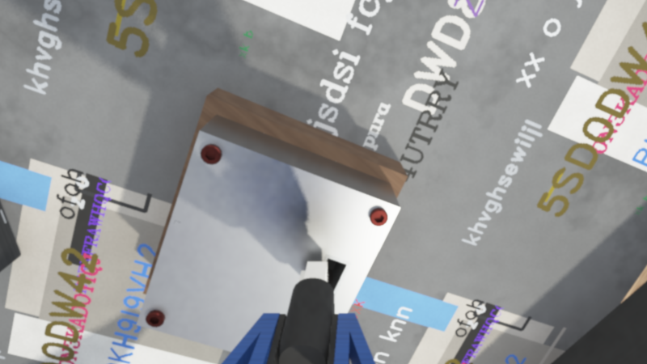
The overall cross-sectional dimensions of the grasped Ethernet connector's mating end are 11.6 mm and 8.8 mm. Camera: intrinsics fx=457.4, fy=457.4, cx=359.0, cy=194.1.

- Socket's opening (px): [330, 275]
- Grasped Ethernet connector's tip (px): [318, 276]
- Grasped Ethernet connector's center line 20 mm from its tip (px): [312, 312]
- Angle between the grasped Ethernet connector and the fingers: 0.0°
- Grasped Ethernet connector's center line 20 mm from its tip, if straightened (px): [317, 312]
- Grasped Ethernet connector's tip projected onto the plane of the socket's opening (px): [318, 270]
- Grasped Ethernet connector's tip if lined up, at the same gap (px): [331, 281]

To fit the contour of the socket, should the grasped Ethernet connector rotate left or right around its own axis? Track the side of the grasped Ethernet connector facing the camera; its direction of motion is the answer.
Right

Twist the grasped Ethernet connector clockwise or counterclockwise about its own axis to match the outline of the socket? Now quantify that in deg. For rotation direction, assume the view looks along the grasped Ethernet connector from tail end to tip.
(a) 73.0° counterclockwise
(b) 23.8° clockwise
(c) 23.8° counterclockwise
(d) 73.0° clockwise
b

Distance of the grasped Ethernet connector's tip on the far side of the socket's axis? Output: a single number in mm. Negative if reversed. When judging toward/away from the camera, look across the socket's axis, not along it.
-2.1

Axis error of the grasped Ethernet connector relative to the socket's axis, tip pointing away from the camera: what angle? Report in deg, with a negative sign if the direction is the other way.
0.4

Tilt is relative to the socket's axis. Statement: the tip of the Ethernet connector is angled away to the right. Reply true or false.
true

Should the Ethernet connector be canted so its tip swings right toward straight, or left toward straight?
Left
